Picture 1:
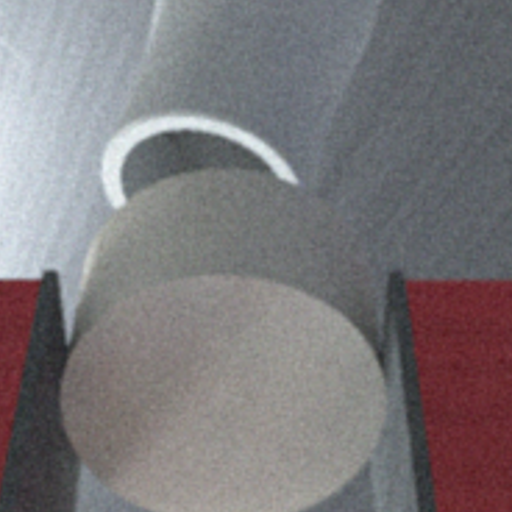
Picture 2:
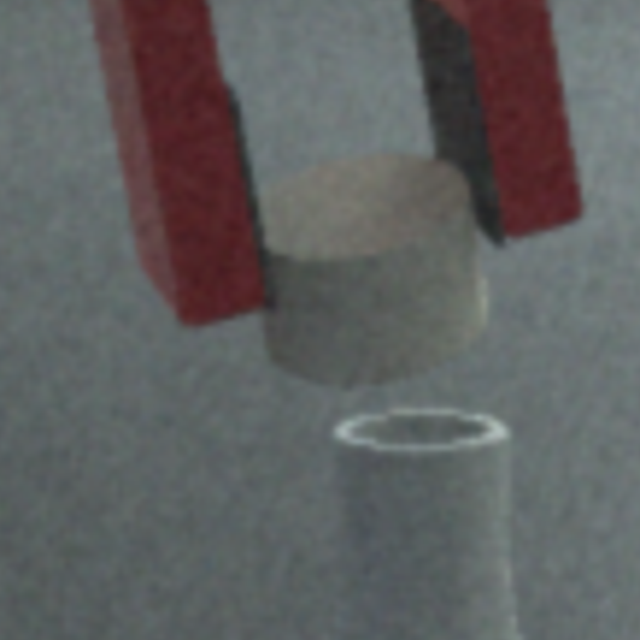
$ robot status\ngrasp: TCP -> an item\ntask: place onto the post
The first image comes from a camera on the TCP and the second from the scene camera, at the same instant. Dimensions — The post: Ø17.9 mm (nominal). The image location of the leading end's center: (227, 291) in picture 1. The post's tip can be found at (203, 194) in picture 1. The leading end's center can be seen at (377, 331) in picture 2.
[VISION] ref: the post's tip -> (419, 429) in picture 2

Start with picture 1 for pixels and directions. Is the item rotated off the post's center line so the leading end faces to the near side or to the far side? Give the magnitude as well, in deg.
Far side, 17 degrees
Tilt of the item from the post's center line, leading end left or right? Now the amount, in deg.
Left, 8 degrees
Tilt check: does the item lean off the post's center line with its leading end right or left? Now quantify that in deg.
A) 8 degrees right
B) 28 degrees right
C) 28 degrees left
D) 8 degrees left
D
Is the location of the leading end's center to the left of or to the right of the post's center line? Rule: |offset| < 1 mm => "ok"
Right
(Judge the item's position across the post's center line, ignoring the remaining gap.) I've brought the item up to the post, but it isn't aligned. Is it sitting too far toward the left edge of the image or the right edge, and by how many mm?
The right edge, 4.3 mm
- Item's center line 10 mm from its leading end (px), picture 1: (225, 371)
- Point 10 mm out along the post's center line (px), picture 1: (174, 281)
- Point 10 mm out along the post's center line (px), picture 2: (419, 330)
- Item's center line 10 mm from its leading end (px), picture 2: (363, 242)
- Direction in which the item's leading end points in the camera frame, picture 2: [0.11, 0.94, 0.32]
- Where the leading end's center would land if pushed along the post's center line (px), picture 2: (377, 432)
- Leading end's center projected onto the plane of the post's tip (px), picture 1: (254, 201)
